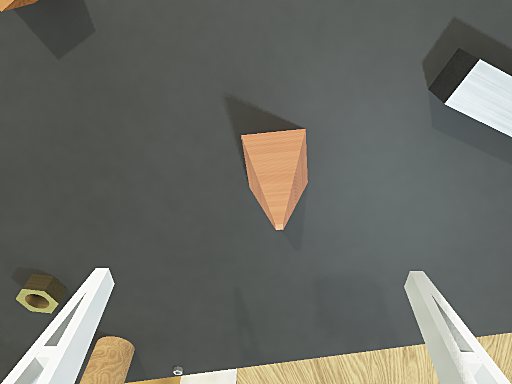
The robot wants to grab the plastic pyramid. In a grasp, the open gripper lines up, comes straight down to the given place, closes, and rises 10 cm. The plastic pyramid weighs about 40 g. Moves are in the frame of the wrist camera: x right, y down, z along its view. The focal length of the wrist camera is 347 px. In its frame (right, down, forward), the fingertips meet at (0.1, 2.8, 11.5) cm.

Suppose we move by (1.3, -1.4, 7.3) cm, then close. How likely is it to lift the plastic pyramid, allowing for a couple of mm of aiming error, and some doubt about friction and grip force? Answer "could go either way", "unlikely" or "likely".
likely

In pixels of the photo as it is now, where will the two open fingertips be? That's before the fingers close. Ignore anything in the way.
(191, 218) and (372, 219)

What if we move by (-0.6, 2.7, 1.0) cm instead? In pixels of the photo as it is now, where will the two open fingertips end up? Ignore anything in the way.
(105, 342) and (376, 346)

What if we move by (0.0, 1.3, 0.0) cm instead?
(111, 313) and (407, 317)

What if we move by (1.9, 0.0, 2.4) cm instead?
(182, 261) and (427, 263)

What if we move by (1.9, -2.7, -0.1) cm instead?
(167, 195) and (467, 196)
